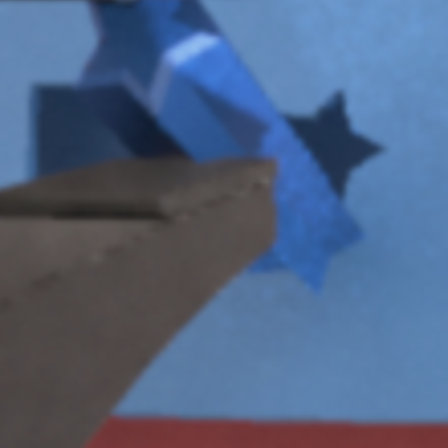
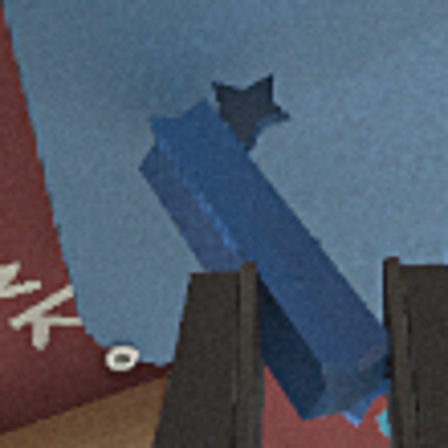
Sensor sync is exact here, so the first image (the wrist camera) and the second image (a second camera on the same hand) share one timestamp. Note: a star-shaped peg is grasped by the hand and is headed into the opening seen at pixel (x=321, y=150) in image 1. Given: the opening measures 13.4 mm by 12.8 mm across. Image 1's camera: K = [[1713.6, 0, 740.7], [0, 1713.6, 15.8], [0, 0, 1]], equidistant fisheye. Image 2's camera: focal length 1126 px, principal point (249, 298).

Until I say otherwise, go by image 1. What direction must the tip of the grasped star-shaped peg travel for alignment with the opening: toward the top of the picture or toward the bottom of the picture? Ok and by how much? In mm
10 mm up

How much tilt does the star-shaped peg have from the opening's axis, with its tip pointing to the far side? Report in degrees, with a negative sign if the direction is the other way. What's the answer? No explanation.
-5

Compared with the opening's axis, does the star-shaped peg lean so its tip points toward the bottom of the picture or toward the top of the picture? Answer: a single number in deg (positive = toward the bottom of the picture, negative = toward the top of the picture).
14

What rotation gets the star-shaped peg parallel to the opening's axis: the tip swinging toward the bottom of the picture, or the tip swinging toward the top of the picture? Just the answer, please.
Up

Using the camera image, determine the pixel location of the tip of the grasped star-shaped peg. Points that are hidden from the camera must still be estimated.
(305, 239)

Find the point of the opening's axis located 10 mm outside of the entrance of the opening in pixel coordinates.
(296, 139)

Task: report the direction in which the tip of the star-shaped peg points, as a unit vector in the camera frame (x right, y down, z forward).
[0.03, 0.43, 0.90]

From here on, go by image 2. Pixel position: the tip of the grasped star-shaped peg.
(178, 137)

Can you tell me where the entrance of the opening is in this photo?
(245, 113)

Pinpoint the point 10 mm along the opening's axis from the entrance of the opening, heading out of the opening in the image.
(258, 155)

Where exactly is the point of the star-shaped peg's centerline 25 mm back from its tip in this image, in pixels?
(255, 244)

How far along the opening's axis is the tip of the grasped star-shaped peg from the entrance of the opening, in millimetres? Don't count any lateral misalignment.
4 mm

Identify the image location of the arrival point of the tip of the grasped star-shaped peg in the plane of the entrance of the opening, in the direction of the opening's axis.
(174, 120)

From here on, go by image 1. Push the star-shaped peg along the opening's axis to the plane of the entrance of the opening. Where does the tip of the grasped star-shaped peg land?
(315, 242)

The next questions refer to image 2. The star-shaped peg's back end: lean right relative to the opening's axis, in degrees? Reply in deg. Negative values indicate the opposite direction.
14

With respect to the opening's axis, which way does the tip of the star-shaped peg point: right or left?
Left
